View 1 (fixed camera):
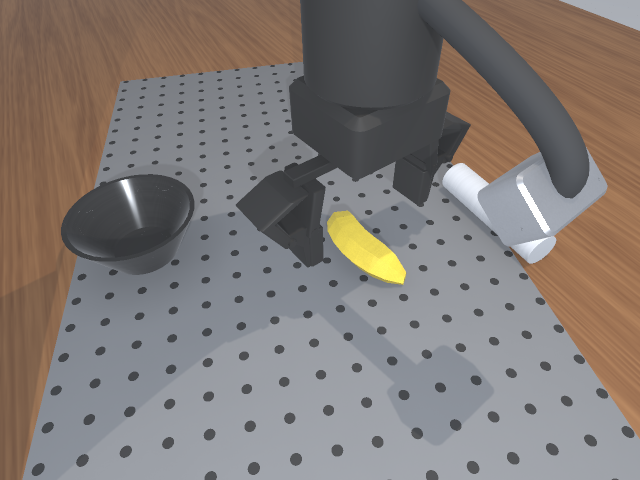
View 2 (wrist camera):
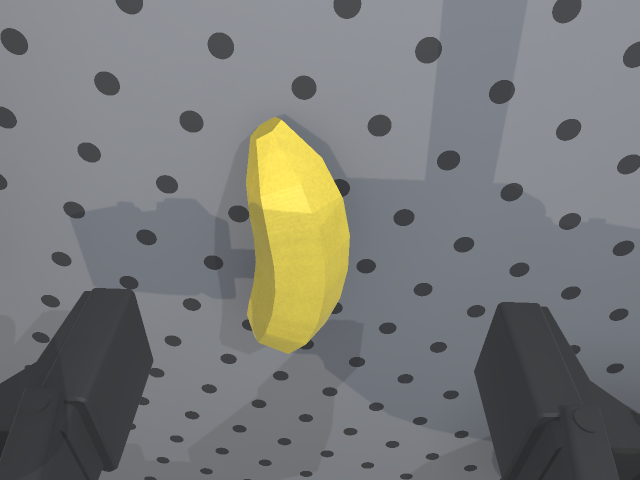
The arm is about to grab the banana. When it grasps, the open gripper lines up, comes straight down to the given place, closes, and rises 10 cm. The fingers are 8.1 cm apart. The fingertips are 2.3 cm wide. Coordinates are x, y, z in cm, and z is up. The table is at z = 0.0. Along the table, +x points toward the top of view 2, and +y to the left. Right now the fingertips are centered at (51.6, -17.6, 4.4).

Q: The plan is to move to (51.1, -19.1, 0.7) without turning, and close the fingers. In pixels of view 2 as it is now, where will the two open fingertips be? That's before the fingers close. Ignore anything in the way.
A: (236, 246) and (505, 255)

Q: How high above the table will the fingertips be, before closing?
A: 0.7 cm

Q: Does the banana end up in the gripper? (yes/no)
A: yes
